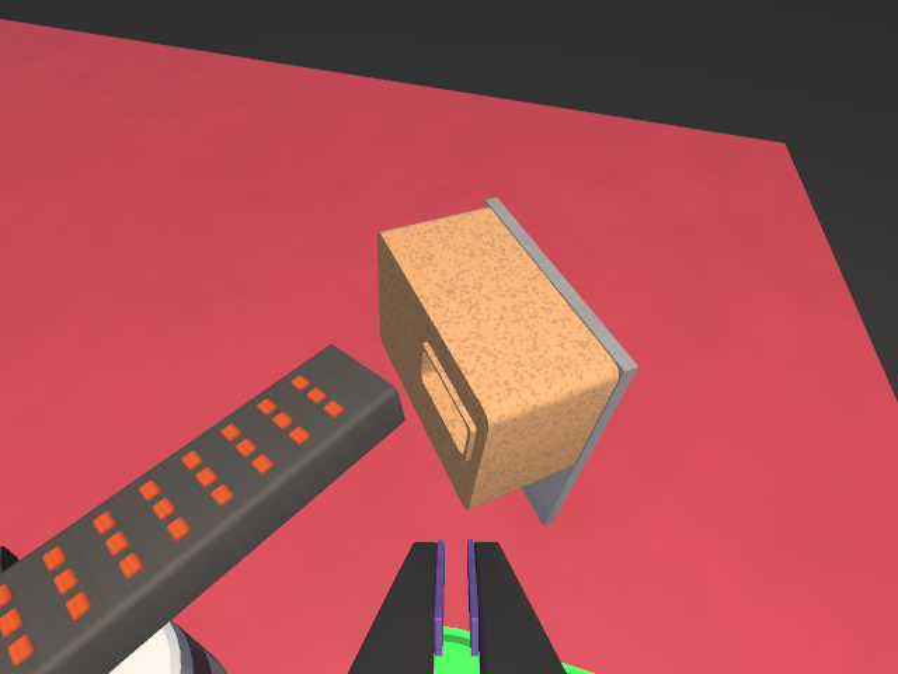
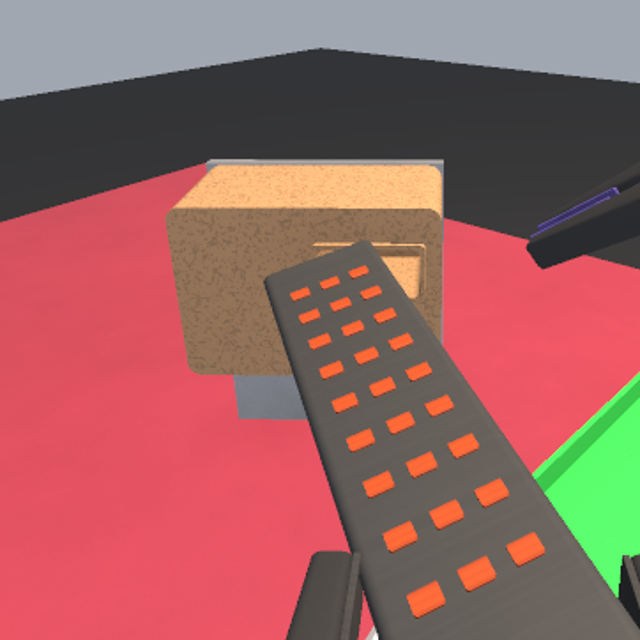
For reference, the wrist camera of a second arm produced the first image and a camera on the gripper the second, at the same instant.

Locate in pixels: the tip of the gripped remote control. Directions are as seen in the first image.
(366, 381)

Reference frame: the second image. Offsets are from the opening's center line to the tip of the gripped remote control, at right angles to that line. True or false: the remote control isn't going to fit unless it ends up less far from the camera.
False

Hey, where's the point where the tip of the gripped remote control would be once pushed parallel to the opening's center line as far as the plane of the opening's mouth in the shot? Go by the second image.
(335, 249)

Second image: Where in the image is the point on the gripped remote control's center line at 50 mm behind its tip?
(371, 376)

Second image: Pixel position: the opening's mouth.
(368, 274)

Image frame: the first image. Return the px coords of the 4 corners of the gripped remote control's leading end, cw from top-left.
(328, 341), (397, 388), (406, 423), (340, 376)

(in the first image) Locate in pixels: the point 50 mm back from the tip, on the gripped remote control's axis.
(229, 487)

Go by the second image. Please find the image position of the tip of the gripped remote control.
(324, 280)

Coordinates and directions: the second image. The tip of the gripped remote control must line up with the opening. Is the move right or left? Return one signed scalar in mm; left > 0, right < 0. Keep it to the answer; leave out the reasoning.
-13

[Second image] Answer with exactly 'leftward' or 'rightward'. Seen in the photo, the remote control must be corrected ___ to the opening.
rightward

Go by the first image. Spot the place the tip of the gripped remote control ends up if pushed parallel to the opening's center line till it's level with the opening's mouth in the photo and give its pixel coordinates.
(430, 361)

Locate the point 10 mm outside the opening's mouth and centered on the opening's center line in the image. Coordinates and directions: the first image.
(414, 411)

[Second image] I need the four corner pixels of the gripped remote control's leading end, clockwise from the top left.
(261, 277), (369, 237), (382, 283), (278, 323)

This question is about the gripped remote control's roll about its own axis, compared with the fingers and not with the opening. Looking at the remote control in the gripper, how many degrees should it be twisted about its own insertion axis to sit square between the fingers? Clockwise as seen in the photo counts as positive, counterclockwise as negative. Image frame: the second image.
11.8°

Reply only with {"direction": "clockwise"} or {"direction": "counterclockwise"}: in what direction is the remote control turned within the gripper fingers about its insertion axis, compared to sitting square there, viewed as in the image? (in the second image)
{"direction": "counterclockwise"}

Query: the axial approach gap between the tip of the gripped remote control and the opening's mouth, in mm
22 mm

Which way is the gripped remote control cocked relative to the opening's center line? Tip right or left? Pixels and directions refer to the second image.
left

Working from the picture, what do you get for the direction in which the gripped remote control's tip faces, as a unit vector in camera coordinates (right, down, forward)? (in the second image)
[-0.35, -0.38, 0.86]

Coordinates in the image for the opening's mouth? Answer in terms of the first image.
(442, 401)

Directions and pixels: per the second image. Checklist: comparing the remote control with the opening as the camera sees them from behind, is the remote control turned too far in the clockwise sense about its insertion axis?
No

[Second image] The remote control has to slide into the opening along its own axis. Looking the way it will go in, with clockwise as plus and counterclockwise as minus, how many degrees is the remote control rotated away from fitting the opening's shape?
-12.5°
